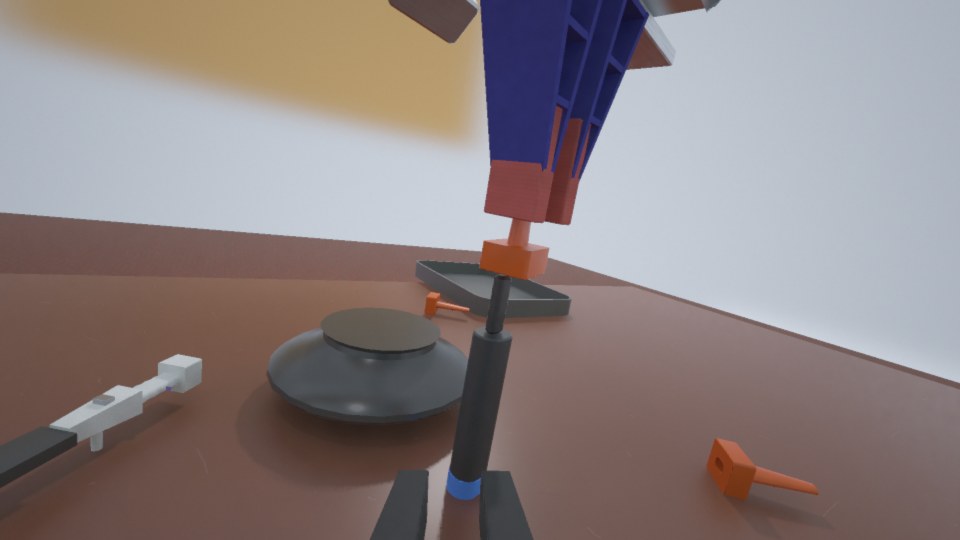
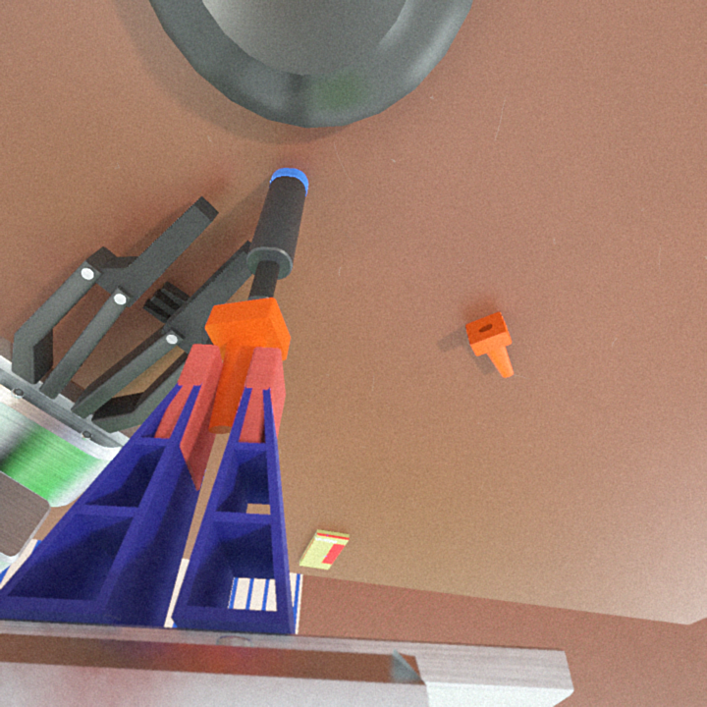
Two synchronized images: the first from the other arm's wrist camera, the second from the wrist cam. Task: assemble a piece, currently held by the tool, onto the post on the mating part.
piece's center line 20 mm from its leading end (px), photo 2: [238, 371]
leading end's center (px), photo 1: [512, 270]
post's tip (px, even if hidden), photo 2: [259, 304]
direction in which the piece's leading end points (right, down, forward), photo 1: [-0.15, 0.97, 0.20]
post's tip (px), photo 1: [503, 274]
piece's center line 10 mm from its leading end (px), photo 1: [518, 241]
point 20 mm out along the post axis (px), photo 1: [514, 217]
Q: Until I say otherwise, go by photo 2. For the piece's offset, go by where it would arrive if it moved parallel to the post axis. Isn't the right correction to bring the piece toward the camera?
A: Yes
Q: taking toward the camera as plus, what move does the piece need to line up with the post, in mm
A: +5 mm
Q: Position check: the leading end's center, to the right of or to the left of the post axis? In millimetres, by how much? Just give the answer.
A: 0 mm
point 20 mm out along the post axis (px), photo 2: [247, 351]
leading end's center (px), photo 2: [252, 322]
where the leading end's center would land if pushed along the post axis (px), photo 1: [511, 278]
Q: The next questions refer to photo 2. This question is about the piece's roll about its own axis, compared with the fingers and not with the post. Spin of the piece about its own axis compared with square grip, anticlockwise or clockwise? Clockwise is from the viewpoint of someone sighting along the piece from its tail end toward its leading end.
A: anticlockwise
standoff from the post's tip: 3 mm
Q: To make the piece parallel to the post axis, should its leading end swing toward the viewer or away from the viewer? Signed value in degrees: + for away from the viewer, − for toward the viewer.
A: +1
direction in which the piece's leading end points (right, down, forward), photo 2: [0.04, -0.69, 0.72]
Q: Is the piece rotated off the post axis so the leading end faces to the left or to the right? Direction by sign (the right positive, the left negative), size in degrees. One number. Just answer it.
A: +1
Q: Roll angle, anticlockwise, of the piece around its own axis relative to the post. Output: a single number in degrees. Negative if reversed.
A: +13
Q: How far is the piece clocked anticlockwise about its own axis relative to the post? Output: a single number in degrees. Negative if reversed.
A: +13
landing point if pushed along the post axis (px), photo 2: [254, 317]
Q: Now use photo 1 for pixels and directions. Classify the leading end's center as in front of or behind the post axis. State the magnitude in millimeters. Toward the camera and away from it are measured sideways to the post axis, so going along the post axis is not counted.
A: 4 mm in front
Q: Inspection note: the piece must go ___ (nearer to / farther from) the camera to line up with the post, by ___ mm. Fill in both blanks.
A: Farther from, 4 mm
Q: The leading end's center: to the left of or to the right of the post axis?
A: right
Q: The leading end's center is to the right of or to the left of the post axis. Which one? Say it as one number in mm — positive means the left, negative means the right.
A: -3
